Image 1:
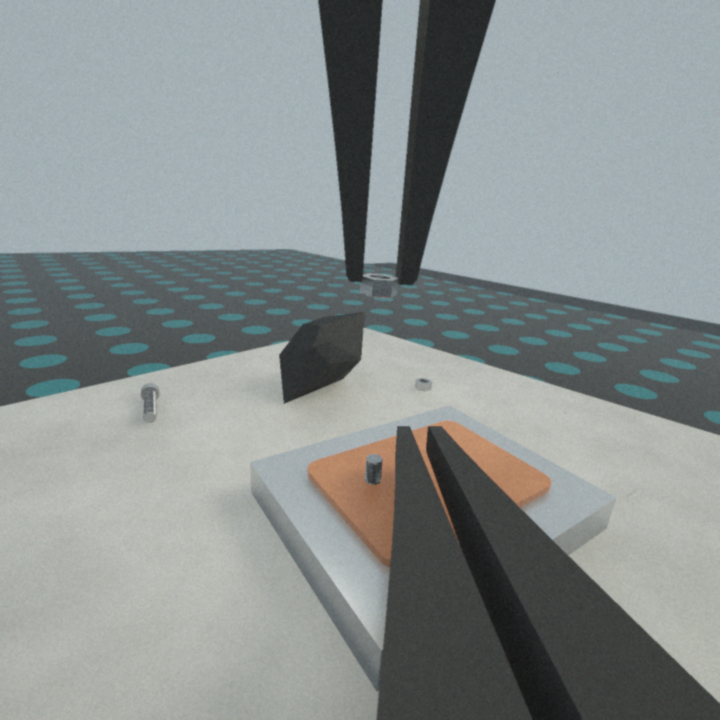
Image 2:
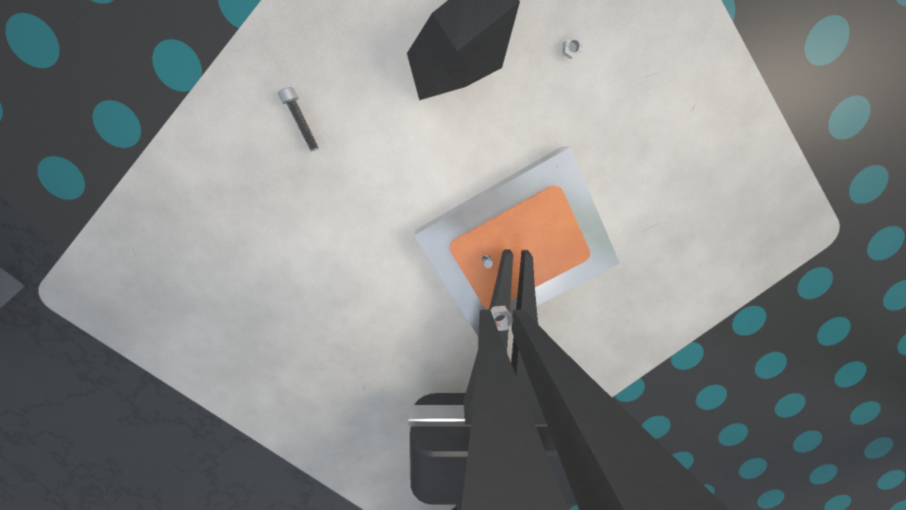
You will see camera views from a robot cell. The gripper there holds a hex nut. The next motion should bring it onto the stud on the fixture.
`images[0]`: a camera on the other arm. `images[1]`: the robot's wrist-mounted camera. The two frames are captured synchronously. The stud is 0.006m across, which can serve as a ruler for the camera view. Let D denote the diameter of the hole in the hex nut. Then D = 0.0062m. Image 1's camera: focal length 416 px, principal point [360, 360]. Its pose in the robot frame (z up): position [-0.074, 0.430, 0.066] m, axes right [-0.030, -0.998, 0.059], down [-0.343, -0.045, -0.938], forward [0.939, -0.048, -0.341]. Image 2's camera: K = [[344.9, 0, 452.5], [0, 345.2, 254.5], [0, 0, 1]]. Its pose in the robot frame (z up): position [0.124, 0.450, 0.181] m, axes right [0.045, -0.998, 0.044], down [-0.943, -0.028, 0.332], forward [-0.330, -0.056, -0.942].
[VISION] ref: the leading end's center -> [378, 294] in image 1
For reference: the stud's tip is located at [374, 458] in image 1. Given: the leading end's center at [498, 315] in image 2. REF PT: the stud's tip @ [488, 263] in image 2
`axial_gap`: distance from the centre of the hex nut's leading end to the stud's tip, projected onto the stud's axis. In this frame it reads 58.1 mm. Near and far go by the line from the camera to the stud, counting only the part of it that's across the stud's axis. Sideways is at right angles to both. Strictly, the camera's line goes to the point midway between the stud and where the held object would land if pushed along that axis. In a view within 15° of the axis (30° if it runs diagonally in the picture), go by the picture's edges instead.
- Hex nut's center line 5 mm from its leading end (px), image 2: [501, 321]
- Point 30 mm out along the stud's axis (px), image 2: [496, 284]
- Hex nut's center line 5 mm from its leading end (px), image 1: [380, 277]
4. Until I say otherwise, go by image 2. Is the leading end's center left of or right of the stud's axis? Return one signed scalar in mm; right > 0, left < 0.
-4.1
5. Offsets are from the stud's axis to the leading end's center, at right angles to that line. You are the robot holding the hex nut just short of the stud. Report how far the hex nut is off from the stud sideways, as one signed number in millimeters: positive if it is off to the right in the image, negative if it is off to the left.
-4.1 mm
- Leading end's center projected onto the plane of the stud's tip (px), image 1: [365, 463]
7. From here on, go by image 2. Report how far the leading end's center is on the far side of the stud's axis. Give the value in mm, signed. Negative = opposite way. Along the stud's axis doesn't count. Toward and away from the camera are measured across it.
1.5
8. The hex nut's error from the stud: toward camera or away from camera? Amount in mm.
Away from camera, 1.5 mm.
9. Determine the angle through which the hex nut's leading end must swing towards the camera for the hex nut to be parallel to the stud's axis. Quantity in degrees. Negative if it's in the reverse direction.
-1
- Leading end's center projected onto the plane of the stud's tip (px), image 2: [482, 268]
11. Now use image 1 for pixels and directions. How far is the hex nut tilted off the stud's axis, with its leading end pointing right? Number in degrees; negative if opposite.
-2
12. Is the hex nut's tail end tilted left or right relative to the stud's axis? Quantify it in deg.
2° right
